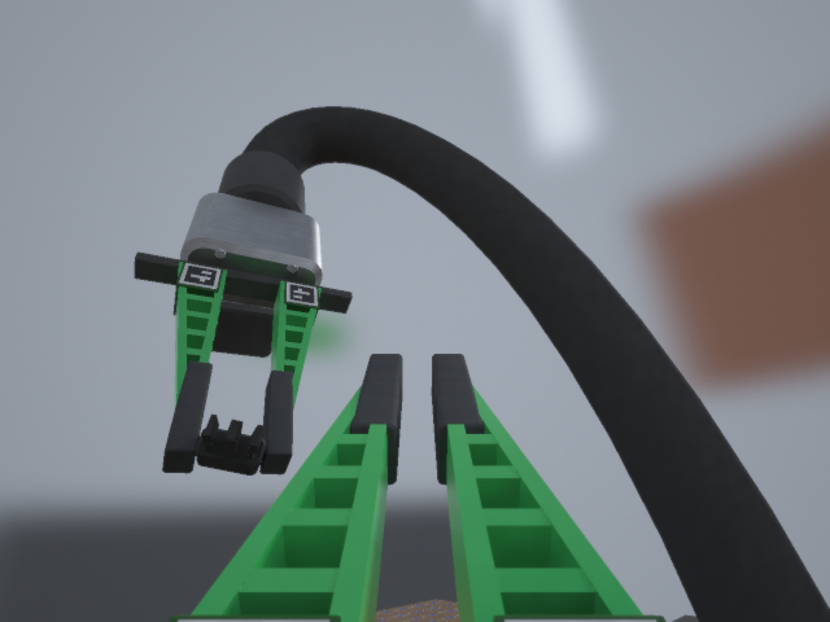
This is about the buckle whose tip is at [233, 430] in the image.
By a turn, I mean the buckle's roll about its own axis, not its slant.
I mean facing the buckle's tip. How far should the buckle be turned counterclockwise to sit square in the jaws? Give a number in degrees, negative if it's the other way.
11
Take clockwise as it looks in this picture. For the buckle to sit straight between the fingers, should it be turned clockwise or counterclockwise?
Counterclockwise
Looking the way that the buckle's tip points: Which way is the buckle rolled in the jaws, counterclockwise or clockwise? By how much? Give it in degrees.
Counterclockwise, 11°
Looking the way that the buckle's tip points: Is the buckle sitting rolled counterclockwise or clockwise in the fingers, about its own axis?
Counterclockwise
